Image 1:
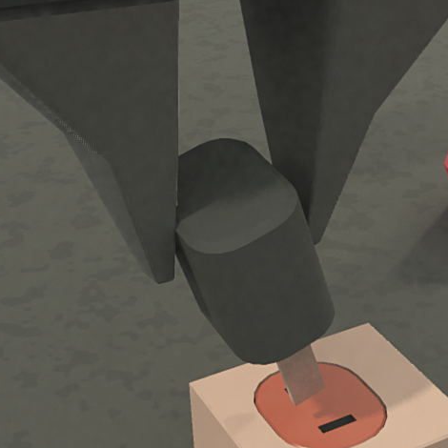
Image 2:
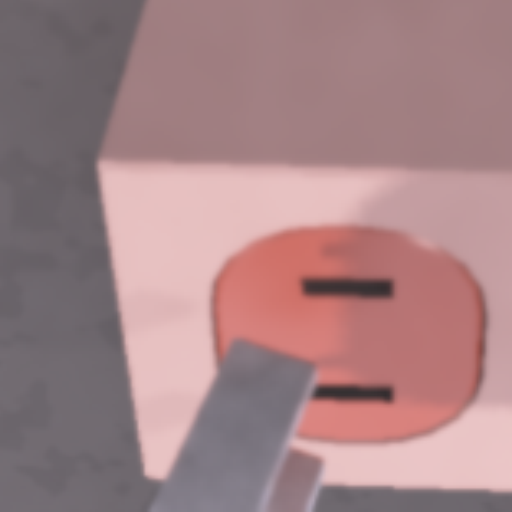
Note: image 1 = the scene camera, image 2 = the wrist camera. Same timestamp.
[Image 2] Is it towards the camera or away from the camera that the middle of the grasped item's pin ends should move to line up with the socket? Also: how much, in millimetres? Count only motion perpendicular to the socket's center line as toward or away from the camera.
Away, 2.2 mm
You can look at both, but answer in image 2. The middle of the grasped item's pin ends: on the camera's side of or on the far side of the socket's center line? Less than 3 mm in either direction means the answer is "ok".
ok
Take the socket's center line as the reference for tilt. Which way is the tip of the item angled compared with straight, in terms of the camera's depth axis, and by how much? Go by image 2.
Toward the camera, 6°
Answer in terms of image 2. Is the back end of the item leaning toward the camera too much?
No
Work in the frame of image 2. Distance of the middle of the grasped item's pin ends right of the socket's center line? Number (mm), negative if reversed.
-4.5
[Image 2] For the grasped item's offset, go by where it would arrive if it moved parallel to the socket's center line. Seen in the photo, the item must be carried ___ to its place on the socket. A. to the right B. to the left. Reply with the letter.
A
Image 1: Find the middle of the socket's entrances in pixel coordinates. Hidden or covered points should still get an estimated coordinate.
[319, 404]
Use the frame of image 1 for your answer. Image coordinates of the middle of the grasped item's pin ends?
[291, 374]
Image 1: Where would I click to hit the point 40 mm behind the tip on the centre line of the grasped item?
[229, 213]
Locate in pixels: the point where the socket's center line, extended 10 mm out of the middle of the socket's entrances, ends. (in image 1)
[319, 360]
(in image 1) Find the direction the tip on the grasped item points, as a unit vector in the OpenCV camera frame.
[0.18, 0.72, 0.67]
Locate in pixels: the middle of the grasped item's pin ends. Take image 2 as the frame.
[282, 402]
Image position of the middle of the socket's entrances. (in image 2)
[348, 342]
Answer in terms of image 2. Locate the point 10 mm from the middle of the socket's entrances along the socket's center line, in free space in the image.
[339, 469]
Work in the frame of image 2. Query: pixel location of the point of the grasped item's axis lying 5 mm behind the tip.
[253, 470]
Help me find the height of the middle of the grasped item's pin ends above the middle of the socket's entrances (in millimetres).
6.8 mm
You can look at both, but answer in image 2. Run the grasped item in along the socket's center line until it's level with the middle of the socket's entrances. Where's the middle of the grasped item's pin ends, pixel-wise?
[292, 318]
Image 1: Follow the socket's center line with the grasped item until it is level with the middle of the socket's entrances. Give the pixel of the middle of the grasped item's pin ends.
[292, 404]
